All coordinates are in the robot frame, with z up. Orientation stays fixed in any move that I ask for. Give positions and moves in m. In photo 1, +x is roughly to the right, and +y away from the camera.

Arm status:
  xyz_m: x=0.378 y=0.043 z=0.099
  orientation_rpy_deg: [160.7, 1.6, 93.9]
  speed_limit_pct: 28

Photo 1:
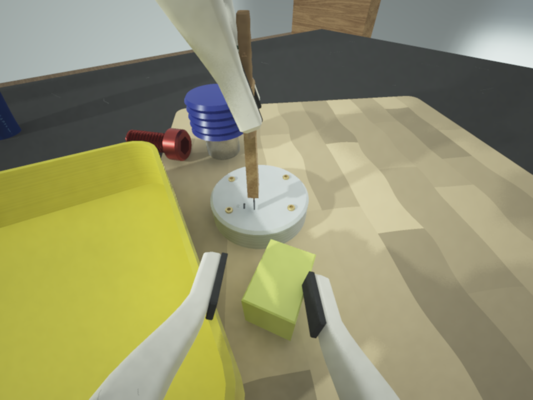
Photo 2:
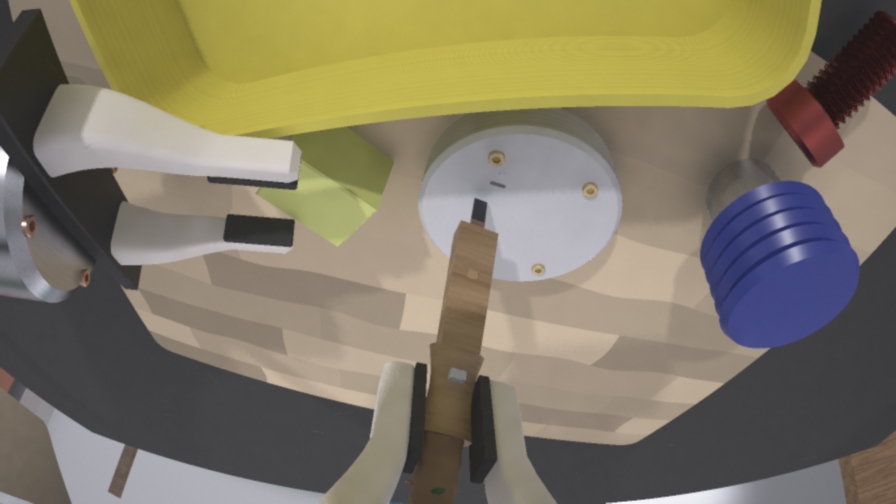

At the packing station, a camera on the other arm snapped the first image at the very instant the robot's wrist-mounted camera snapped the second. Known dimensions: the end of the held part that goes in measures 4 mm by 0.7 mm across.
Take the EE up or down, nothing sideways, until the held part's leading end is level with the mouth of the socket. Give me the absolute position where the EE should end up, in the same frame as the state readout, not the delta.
x=0.378 y=0.043 z=0.098
